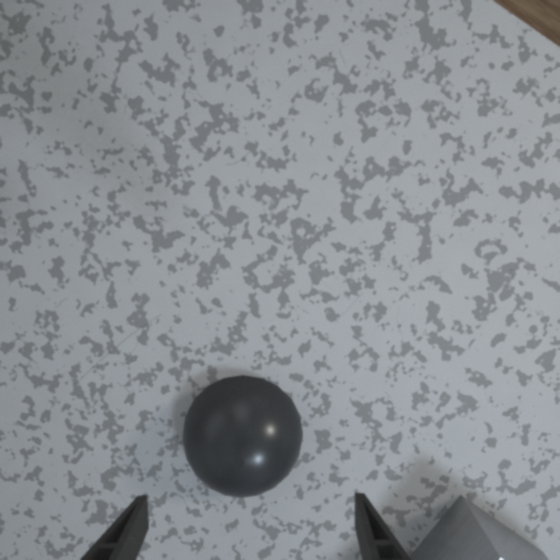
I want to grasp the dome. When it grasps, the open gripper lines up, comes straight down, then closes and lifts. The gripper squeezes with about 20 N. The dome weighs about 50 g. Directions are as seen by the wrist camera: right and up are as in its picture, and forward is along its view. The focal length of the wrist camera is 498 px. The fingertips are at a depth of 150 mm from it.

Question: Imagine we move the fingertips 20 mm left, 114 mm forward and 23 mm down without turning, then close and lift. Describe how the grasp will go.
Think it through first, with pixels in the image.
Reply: Open fingertips: (167, 455) and (284, 453)
Their height above the table: 22 mm
Way in: a finger hits the dome at (284, 454).
Answer: A finger hits the dome on the way in.
